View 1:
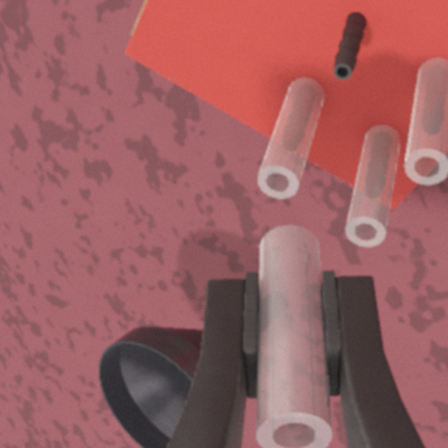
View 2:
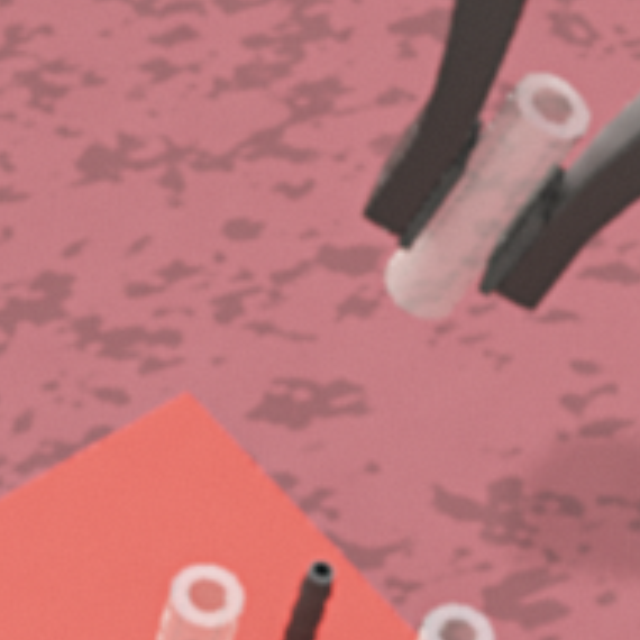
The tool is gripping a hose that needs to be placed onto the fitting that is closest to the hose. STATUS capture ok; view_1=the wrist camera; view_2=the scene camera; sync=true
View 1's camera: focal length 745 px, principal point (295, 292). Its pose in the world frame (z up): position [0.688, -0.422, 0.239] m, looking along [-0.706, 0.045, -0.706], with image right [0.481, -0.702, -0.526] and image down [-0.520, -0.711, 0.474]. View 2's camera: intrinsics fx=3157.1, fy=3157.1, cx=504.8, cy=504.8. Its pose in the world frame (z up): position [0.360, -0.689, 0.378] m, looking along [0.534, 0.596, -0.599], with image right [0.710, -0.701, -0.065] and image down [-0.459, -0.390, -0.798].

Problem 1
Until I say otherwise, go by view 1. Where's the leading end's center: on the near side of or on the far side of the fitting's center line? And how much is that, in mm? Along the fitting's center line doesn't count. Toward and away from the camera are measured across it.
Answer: 4 mm to the near side

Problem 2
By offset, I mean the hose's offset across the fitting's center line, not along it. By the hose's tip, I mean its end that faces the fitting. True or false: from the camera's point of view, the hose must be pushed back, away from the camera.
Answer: True

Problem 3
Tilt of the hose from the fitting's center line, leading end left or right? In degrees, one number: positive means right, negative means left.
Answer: -11

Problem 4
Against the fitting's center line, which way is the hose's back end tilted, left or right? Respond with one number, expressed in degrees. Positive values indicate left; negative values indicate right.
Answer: -11

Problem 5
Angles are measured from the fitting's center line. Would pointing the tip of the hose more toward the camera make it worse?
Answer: No
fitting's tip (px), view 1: (342, 72)
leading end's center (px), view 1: (289, 247)
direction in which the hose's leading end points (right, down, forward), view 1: [-0.02, -0.69, 0.73]
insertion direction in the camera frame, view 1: [0.19, -0.73, 0.66]
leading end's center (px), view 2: (419, 289)
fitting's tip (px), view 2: (322, 570)
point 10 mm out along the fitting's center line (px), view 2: (334, 534)
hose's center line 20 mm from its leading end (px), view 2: (482, 202)
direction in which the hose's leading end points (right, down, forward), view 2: [-0.44, 0.53, 0.72]
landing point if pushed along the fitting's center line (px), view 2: (330, 551)
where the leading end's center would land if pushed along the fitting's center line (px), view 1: (343, 57)

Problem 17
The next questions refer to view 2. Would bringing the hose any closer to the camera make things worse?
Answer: No

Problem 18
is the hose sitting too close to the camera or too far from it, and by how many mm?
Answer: too far from the camera, 4 mm
